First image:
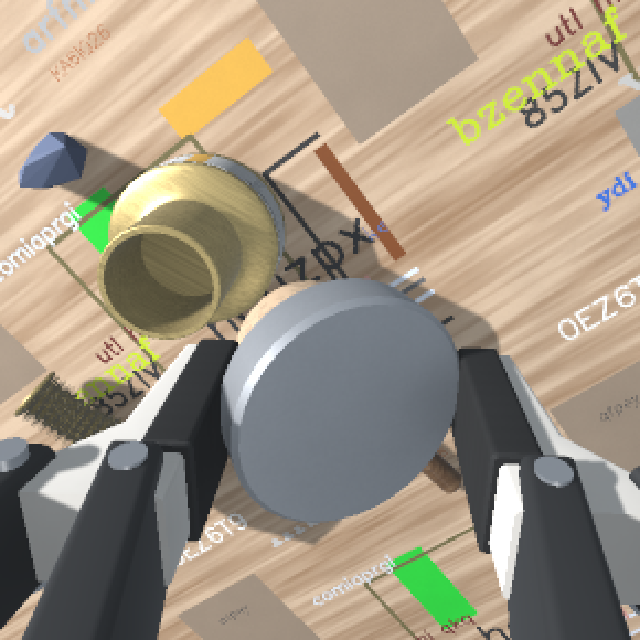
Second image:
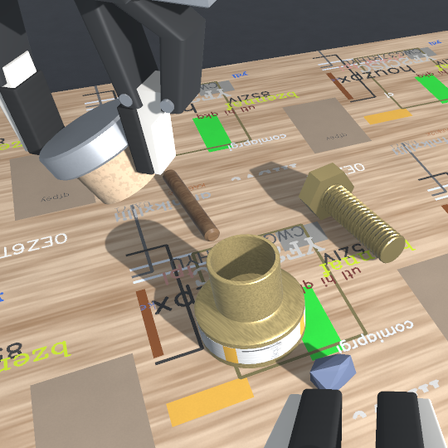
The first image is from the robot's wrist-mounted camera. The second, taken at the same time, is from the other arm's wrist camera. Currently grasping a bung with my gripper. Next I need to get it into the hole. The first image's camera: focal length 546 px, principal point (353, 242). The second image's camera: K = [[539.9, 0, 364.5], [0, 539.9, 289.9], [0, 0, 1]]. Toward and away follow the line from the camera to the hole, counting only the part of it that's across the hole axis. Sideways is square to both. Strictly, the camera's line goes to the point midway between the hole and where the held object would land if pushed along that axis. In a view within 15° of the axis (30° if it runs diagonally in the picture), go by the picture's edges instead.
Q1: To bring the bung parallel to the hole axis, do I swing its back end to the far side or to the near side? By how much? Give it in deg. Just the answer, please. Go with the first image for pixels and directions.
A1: 15° to the far side
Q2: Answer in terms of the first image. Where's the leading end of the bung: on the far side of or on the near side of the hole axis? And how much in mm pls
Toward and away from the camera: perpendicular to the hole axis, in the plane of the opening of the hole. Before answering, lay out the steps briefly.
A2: The first image: leading end at (301, 343), hole at (158, 285)
The second image: leading end at (130, 182), hole at (243, 257)
Let g be the gap along the axis, d the offset away from the first image's camera, and s the offset to the right in the first image
s ≈ 35.5 mm
In the first image it looks -8.8 mm out along the axis: 0.51 g + 0.84 d - 0.19 s = -8.8
In the second image it looks -41.3 mm across the axis (right is positive): 0.83 d - 0.56 s = -41.3
Solving: g = 38.5 mm, d = -25.8 mm
Final answer: 25.8 mm to the near side
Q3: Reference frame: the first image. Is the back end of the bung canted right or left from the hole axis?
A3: right
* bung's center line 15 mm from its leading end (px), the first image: (329, 379)
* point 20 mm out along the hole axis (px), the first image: (128, 317)
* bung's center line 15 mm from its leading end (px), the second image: (105, 153)
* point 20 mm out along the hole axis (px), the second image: (238, 226)
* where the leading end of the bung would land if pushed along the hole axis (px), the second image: (151, 248)
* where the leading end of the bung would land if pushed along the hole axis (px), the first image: (317, 273)
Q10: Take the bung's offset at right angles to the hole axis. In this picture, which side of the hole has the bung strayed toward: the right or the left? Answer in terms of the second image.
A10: It has strayed toward the left.
